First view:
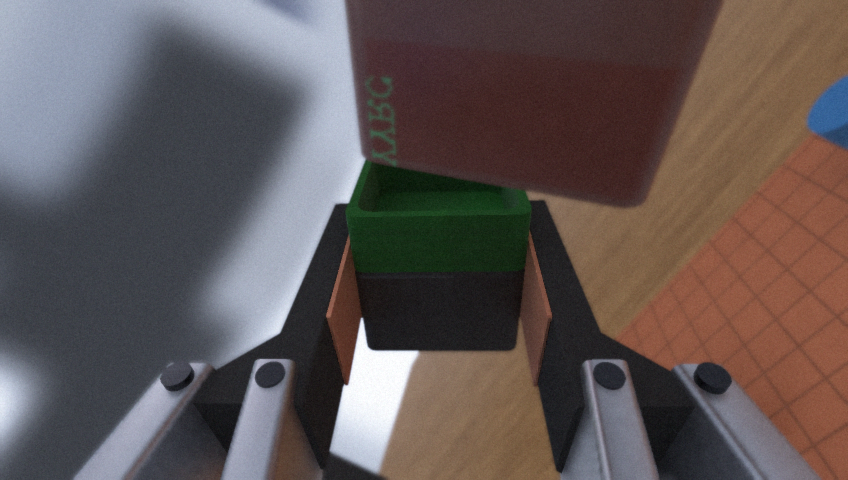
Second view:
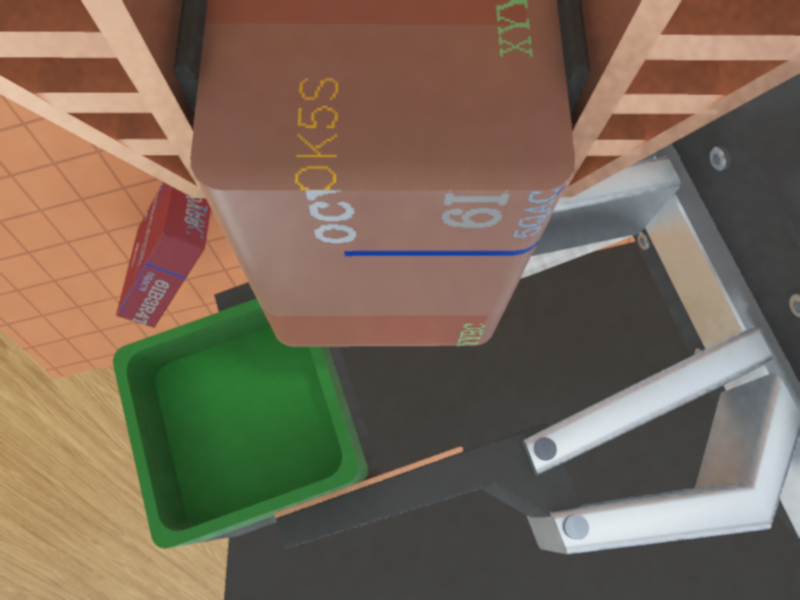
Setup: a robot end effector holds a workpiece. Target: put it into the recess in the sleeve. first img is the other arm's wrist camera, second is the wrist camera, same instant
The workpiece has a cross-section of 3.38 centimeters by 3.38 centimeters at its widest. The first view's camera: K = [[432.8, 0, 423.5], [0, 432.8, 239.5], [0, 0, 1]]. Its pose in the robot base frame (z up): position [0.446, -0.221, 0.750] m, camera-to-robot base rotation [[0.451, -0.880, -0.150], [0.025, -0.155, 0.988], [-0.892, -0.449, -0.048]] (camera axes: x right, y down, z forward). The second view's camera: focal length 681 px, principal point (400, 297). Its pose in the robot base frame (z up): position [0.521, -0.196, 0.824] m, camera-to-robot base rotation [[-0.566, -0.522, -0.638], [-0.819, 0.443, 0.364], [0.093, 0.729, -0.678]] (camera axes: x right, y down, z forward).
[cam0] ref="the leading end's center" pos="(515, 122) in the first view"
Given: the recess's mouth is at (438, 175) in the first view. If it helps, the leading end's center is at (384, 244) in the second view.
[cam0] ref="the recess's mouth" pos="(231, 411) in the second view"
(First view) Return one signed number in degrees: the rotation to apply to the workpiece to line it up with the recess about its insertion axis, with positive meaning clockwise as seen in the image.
-18

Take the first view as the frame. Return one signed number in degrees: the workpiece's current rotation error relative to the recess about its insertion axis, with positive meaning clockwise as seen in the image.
18

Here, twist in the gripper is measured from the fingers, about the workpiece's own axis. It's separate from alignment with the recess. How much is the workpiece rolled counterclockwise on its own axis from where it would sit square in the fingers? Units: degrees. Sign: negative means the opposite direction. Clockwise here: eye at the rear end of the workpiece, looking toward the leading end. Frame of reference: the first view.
0

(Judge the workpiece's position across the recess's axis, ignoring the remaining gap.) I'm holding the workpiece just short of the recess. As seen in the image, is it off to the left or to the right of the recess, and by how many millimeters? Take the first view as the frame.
To the right, 13.6 mm

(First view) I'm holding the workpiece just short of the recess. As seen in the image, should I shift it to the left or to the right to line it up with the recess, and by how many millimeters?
To the left, 13.6 mm

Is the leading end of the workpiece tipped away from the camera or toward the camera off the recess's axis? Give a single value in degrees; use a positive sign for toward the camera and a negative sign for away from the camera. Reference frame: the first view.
-6

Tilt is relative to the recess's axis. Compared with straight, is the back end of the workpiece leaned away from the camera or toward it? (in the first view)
Toward the camera

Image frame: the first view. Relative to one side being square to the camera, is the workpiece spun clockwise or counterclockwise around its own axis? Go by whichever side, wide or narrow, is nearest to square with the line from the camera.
Clockwise

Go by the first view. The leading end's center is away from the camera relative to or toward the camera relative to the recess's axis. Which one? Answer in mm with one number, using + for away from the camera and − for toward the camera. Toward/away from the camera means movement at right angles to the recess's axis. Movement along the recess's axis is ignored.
-36.6

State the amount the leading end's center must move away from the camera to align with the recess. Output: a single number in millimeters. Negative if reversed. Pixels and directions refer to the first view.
+36.6
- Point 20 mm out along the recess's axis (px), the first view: (436, 91)
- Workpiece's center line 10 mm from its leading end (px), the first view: (525, 47)
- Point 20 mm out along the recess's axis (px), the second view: (192, 396)
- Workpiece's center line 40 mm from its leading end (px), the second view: (383, 83)
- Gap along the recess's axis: 25.1 mm
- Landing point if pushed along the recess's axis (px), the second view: (396, 290)
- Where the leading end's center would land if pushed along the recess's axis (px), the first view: (504, 265)
